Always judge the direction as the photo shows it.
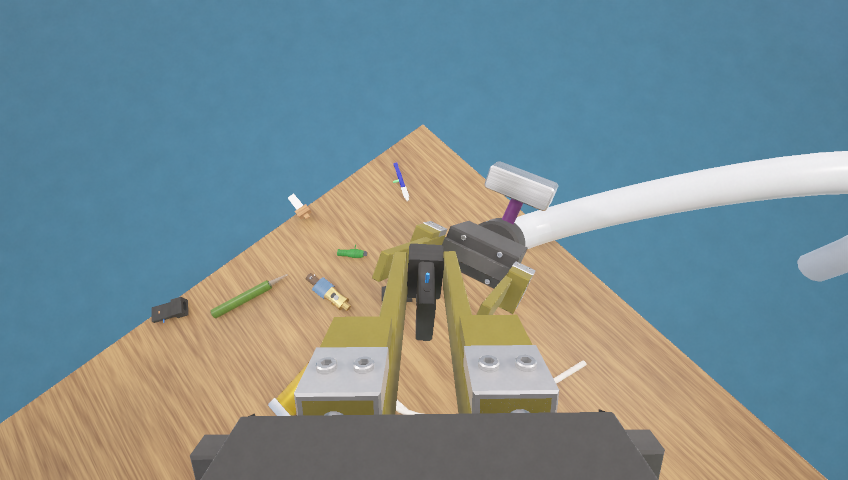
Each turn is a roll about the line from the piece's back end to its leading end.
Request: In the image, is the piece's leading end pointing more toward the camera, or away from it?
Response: away
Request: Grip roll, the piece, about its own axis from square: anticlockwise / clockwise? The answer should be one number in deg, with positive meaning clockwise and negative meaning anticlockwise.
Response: 5
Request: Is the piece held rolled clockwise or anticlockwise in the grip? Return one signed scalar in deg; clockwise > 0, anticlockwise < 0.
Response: 5
